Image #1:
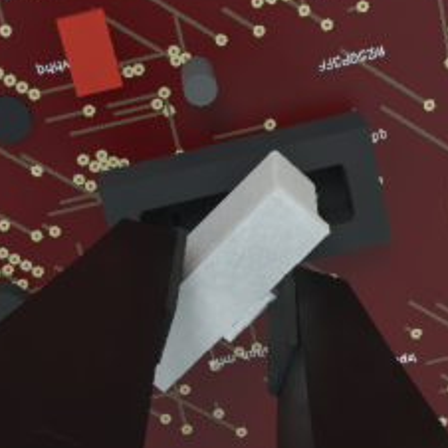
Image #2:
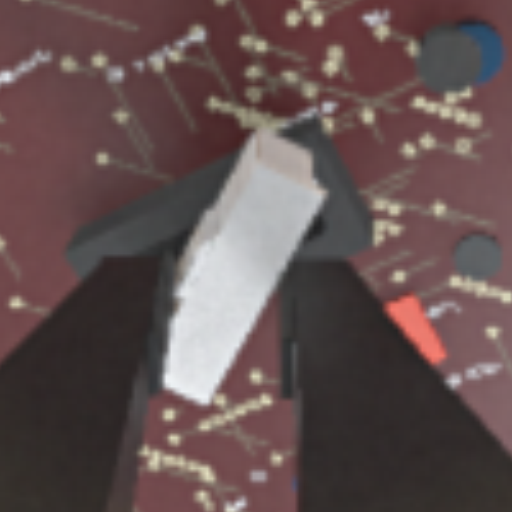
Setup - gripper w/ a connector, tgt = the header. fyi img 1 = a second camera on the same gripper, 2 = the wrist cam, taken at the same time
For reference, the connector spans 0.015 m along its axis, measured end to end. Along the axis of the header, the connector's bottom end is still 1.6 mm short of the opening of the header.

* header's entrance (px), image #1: (247, 216)
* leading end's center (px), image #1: (224, 238)
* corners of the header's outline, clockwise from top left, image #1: (137, 212), (344, 162), (356, 220), (152, 269)
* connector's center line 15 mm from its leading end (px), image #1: (219, 291)
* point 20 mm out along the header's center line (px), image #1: (264, 281)
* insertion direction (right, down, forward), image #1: [-0.10, -0.35, 0.93]
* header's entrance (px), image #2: (216, 249)
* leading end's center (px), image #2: (234, 233)
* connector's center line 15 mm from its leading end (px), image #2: (231, 287)
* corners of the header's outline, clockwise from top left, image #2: (106, 266), (298, 176), (329, 231), (139, 318)
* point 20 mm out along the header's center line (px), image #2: (191, 332)
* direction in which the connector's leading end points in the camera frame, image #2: [0.00, -0.37, 0.93]
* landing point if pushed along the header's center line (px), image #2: (236, 227)
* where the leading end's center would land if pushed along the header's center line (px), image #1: (223, 233)
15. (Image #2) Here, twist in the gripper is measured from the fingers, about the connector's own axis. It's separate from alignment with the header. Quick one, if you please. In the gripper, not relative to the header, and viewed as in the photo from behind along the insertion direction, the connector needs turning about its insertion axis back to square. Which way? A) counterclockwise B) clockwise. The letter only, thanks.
A
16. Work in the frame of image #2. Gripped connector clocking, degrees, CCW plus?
-26°
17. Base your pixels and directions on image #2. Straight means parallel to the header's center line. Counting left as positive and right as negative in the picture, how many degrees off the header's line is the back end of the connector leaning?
-4°
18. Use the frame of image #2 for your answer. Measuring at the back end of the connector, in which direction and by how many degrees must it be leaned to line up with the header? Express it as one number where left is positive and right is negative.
+4°
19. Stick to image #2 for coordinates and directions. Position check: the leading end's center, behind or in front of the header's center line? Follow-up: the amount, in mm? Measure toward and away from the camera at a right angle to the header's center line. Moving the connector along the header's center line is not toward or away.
in front, 3.3 mm
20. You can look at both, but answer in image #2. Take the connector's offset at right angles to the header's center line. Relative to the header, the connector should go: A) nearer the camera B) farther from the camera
B
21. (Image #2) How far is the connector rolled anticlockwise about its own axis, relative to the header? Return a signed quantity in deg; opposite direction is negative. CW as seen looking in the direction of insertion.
34
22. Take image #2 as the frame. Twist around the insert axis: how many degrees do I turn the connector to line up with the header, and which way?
34°, clockwise
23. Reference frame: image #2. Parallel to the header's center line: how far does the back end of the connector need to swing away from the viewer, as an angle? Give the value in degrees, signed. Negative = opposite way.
4
